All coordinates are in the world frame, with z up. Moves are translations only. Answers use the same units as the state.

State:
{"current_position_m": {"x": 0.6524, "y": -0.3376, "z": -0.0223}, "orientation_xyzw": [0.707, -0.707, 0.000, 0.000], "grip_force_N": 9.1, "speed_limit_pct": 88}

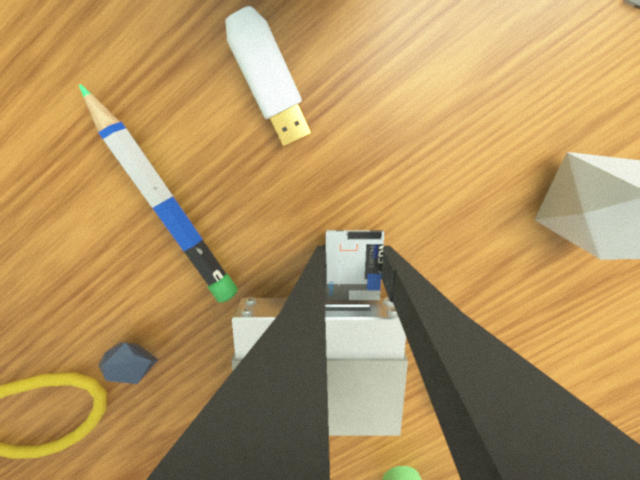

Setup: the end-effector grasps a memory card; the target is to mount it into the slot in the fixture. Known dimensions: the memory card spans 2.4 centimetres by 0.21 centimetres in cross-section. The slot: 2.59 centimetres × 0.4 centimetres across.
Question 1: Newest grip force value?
9.1 N
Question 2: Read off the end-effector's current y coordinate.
-0.3376
